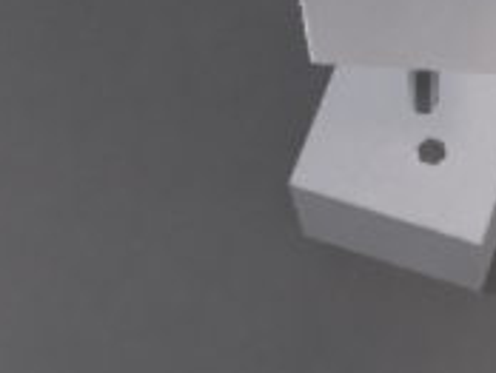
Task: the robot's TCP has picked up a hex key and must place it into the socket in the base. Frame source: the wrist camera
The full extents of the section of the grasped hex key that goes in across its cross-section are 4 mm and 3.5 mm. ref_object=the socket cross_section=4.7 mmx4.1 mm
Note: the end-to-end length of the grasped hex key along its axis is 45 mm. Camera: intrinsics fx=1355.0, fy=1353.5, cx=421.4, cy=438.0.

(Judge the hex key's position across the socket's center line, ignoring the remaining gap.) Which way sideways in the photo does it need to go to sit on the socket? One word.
right

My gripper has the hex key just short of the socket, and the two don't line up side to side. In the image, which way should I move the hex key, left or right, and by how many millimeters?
Right, 0.8 mm

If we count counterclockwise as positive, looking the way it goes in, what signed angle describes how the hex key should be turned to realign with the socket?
-15°

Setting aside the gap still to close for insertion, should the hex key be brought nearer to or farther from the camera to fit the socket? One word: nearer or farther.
farther
